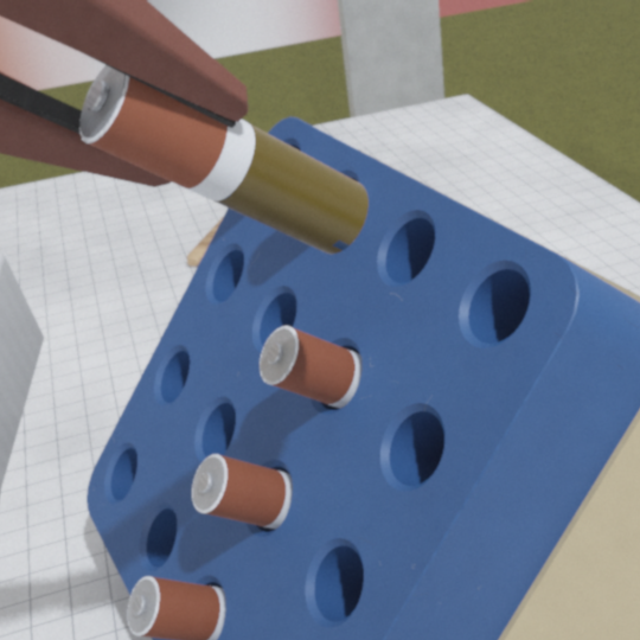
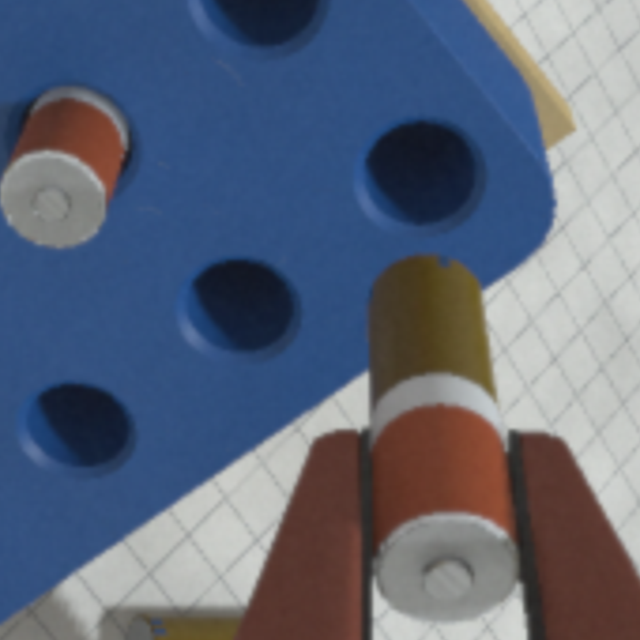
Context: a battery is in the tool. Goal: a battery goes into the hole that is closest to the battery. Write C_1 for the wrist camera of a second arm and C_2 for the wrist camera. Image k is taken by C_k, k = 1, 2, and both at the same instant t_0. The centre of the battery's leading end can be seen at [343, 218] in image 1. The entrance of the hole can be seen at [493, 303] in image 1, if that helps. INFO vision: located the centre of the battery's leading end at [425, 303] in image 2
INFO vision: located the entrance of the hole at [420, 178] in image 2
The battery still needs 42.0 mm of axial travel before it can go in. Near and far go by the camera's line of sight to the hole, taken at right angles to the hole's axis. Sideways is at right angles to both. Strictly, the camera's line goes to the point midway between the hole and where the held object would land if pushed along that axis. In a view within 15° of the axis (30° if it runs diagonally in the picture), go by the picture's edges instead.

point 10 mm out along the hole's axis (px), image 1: [462, 288]
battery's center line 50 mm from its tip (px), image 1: [101, 98]
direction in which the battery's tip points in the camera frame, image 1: [0.71, 0.27, 0.65]
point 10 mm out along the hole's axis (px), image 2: [422, 209]
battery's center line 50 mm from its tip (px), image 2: [447, 573]
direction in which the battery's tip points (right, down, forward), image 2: [-0.02, -0.60, 0.80]
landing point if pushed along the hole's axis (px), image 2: [415, 158]
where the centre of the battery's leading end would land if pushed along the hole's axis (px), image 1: [488, 292]

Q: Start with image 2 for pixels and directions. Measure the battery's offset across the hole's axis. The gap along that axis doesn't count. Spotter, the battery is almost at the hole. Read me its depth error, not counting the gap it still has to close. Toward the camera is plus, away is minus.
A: +3.2 mm

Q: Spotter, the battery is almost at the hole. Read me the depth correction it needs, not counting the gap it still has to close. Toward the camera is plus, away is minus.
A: -3.2 mm

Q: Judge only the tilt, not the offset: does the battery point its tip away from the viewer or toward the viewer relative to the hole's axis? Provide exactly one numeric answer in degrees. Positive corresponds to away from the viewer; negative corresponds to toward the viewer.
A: -1.3

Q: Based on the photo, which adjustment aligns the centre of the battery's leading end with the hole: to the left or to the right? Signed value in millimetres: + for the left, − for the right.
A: -0.5

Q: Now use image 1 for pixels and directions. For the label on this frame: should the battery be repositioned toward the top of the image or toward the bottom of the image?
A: Bottom

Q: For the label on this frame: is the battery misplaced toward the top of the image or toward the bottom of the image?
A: Top
